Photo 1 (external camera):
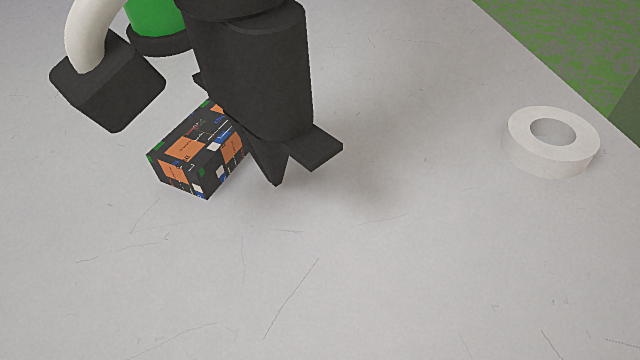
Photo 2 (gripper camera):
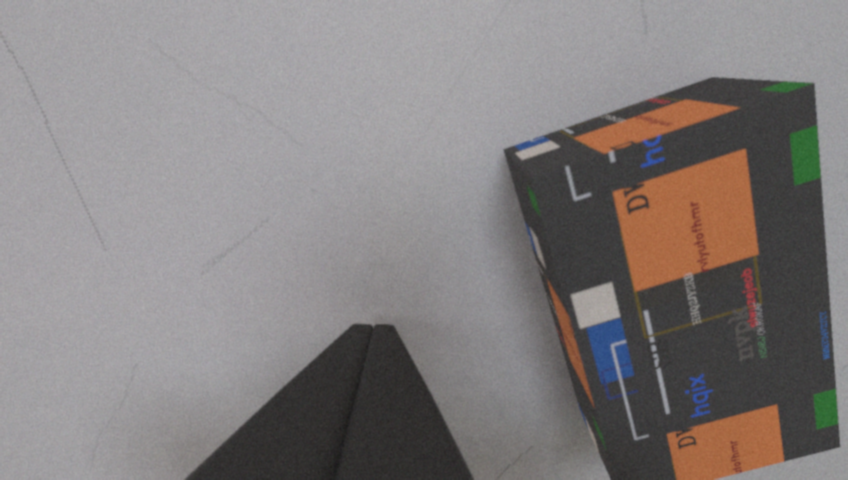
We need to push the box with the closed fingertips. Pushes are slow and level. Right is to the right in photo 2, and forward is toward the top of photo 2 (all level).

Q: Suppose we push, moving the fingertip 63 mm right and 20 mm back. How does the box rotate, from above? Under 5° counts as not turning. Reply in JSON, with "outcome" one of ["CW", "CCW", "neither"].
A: {"outcome": "CCW"}
